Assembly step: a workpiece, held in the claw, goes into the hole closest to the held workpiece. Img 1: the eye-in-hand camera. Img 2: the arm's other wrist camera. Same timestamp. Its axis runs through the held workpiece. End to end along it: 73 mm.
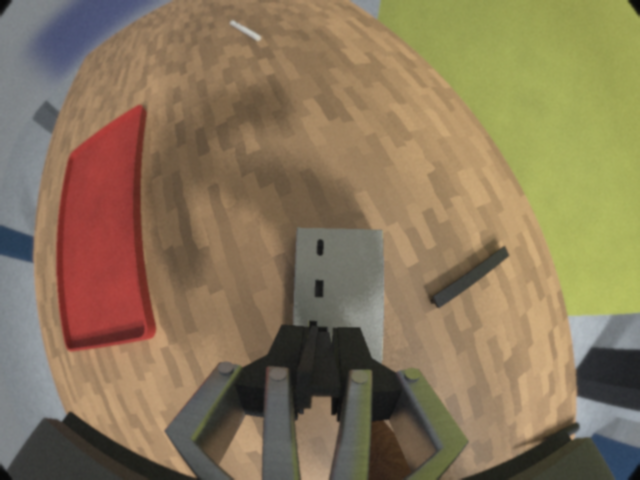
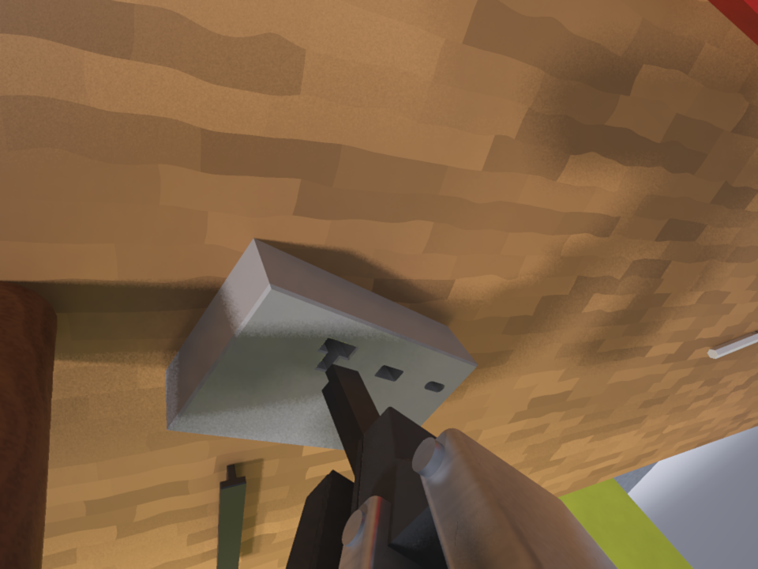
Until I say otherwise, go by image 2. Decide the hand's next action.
Shift the workpiece 1.7 mm to the right. Then guide it straight in.
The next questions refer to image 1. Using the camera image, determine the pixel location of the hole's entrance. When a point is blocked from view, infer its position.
(318, 330)
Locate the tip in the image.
(320, 334)
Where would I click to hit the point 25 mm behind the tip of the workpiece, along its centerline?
(320, 344)
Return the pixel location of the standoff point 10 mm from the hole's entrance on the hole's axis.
(317, 333)
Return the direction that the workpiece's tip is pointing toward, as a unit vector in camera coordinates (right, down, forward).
[0.01, 0.23, 0.97]
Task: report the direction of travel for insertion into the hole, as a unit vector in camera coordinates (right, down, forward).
[0.01, 0.23, 0.97]
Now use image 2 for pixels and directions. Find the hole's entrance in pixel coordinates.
(332, 356)
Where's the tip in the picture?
(334, 378)
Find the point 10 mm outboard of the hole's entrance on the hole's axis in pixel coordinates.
(345, 384)
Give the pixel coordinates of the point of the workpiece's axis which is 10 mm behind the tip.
(348, 409)
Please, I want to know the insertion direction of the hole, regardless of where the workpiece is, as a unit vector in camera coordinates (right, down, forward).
[-0.39, -0.56, 0.73]
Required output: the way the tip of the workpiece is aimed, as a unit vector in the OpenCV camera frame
[-0.39, -0.56, 0.73]
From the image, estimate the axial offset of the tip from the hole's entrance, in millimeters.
6.9 mm
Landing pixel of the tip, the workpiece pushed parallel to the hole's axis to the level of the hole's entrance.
(326, 359)
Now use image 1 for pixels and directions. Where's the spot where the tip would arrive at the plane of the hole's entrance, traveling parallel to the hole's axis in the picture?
(320, 332)
